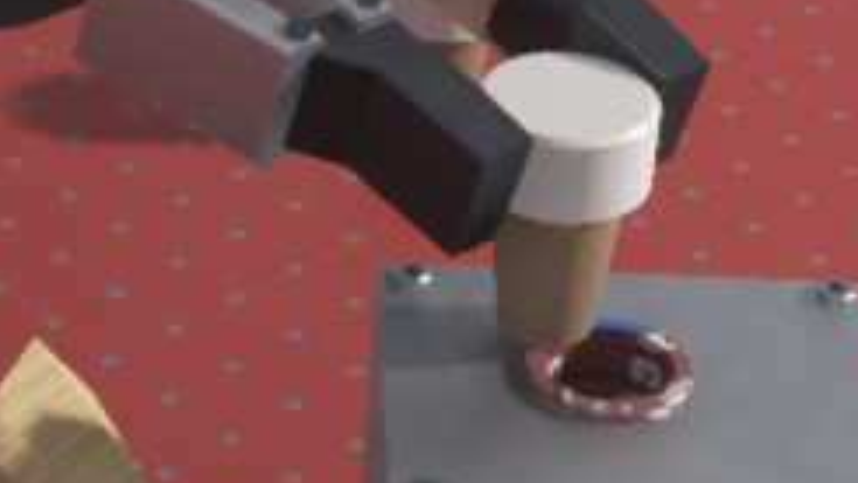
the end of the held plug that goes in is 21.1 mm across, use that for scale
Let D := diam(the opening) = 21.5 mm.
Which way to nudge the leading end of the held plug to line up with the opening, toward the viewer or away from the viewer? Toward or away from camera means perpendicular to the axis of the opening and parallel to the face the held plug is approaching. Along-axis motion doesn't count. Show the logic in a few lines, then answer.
Lower end at (544, 320), opening at (609, 363)
Gap along the axis ≈ 0.1 mm
Pushed straight in, it lands at (544, 321)
Its miss has a component of 34.5 px away from the viewer
Scale that way ≈ 3.36 px/mm
Offset = 34.5 / 3.36 = 10.3 mm
Answer: Toward
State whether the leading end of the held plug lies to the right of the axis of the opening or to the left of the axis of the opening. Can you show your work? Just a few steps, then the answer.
Lower end at (544, 320), opening at (609, 363)
Gap along the axis ≈ 0.1 mm
Pushed straight in, it lands at (544, 321)
Its miss has a component of 70.0 px to the left
Scale that way ≈ 6.06 px/mm
Offset = 70.0 / 6.06 = 11.6 mm
Answer: Left
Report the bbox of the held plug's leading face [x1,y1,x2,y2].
[496, 294, 591, 347]
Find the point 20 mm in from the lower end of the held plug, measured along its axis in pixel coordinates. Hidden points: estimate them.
(555, 220)
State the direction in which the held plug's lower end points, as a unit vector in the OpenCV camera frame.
[-0.03, 0.84, 0.53]
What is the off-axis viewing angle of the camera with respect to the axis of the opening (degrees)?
56
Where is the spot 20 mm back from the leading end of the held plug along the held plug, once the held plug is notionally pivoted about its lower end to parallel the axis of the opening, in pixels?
(555, 220)
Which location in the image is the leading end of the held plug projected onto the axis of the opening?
(609, 363)
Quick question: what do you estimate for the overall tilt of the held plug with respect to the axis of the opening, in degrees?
0
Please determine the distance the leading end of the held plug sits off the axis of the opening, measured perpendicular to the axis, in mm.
15.4
